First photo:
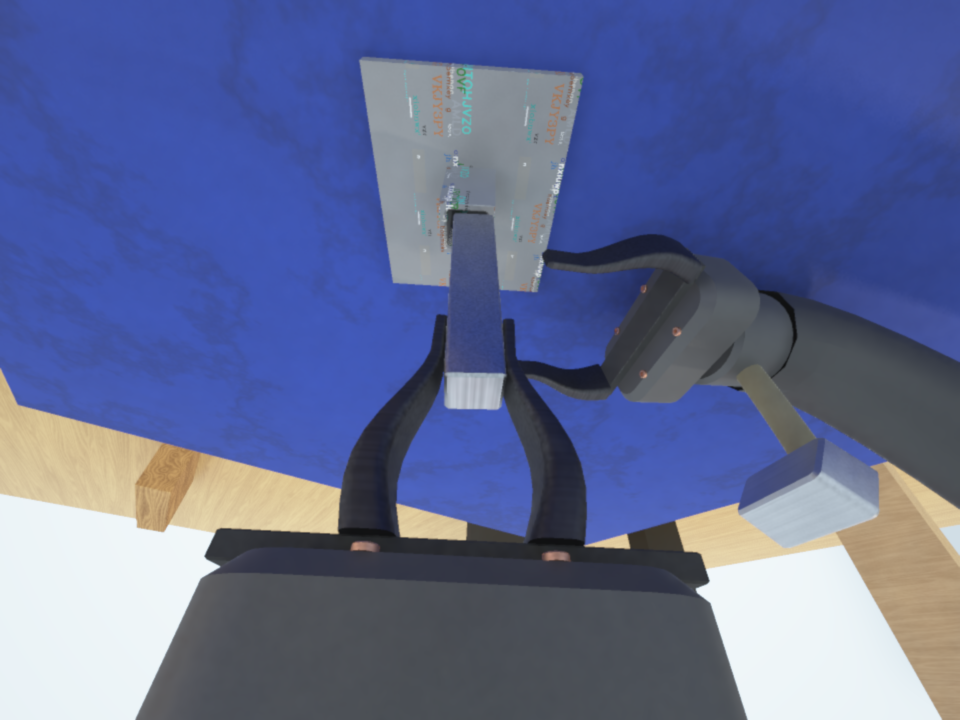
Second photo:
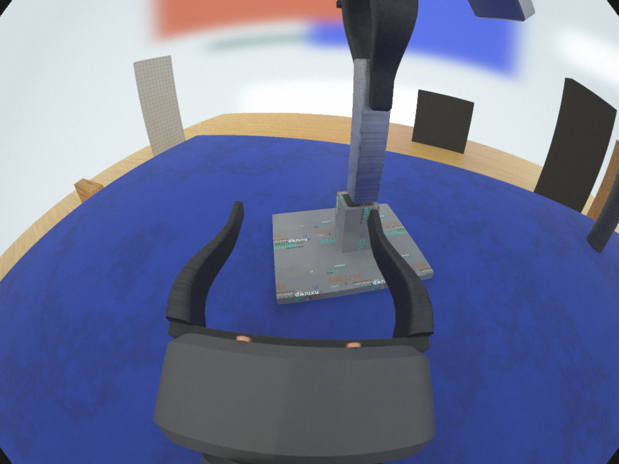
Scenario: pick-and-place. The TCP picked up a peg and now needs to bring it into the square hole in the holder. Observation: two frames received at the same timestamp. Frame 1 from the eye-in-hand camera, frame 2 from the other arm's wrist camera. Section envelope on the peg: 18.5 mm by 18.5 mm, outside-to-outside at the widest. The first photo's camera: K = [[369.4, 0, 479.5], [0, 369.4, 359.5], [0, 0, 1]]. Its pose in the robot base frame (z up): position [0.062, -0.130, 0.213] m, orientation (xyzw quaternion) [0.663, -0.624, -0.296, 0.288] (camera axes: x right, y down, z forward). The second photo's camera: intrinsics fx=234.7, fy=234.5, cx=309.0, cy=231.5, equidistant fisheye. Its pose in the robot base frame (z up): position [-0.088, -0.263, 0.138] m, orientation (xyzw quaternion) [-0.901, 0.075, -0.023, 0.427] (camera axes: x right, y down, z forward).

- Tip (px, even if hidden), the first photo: (473, 231)
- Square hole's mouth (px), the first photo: (466, 230)
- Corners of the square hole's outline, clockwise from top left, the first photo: (446, 210), (487, 212), (484, 249), (446, 246)
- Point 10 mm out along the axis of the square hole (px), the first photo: (465, 241)
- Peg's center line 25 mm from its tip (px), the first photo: (473, 262)
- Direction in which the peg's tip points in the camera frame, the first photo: [-0.02, -0.76, 0.65]
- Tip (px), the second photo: (361, 196)
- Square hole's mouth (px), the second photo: (357, 198)
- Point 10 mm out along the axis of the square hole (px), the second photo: (358, 186)
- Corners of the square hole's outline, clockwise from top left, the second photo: (341, 193), (365, 191), (374, 204), (348, 206)
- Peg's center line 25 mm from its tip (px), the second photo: (365, 165)
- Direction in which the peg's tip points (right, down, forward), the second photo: [0.02, 0.74, 0.67]
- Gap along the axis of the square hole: 3.6 mm
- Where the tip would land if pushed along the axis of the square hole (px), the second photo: (361, 200)
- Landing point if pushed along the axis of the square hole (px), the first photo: (473, 227)
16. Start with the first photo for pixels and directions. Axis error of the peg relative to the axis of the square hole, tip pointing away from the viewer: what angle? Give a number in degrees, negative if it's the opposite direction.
0
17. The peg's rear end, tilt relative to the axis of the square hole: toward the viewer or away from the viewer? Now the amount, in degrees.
0°
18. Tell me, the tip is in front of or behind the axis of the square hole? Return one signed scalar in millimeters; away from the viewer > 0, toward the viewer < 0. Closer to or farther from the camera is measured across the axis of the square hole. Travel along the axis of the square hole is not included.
-2.0
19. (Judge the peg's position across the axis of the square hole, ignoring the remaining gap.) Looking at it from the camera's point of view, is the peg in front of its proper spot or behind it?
front
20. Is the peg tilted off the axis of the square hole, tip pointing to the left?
Yes
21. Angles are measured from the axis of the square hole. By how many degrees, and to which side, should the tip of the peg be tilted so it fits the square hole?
3° to the right
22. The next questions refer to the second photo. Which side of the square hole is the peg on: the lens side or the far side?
the lens side
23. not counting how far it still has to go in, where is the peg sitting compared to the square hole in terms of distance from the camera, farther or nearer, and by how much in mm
nearer, 2.4 mm
